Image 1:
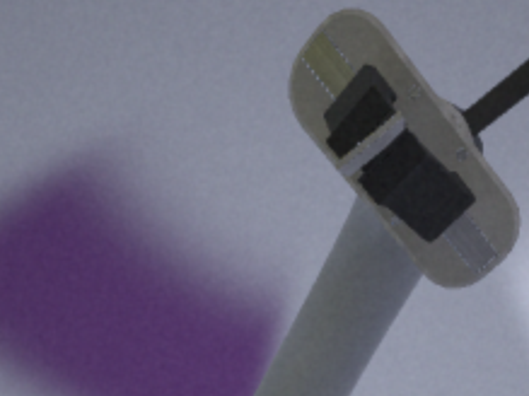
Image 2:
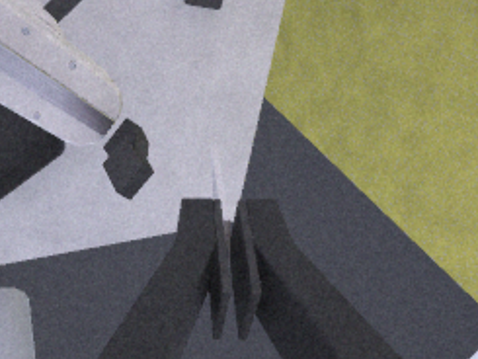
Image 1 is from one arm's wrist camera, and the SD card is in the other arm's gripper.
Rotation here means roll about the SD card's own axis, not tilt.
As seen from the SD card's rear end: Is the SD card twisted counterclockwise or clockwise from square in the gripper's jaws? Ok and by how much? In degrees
counterclockwise, 8°
